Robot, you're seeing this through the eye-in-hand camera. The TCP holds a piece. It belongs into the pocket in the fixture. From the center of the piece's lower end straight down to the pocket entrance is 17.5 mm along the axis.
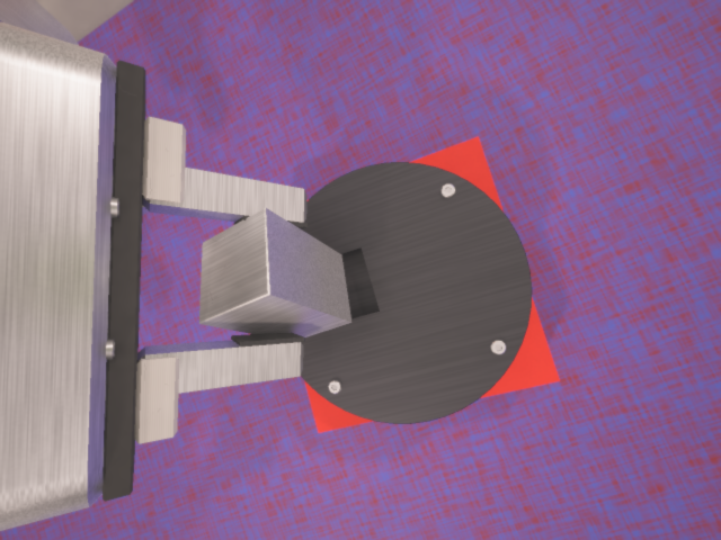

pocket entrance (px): (339, 288)
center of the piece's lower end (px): (317, 298)
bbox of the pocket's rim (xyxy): [301, 247, 379, 328]
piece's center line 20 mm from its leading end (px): (282, 285)
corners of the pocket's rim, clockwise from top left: (301, 267), (361, 247), (379, 311), (318, 328)
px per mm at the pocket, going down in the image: 2.2
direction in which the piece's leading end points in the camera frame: [0.50, 0.28, 0.82]
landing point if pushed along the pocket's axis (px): (331, 296)
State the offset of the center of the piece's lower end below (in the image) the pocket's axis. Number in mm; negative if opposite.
3.4
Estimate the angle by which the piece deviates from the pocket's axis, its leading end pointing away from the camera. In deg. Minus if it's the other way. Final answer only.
-17
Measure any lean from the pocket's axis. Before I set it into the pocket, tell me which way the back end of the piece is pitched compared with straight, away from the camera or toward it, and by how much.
Away from the camera by 17°
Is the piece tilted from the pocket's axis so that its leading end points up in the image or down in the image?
down
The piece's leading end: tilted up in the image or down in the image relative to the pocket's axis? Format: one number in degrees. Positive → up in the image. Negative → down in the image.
-17
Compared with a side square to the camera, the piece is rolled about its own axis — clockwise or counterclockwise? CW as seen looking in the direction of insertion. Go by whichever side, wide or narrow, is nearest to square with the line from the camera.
counterclockwise
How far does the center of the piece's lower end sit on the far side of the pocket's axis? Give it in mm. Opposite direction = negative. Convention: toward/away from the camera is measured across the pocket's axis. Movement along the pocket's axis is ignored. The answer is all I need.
4.3
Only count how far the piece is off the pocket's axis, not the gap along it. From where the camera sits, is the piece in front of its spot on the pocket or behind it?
behind
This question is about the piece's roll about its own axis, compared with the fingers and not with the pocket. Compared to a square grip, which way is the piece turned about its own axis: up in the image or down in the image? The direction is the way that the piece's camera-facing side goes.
up
